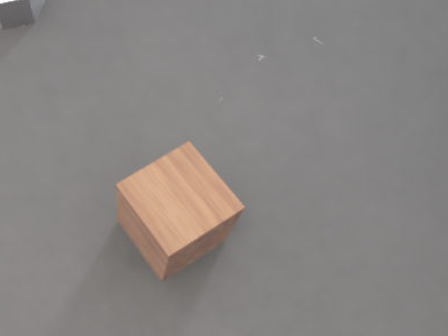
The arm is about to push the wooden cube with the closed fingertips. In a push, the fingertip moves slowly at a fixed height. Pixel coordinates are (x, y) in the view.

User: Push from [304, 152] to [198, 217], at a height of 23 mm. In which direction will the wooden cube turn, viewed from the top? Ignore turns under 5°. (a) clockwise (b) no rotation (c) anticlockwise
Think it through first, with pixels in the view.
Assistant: In the view, it goes mostly left.
The center of mass is at [174, 214]. Projected to the push's height, it's at [176, 208].
The push's line passes below the center of mass.
Pushing left, below the center of mass, turns it clockwise.
Answer: a
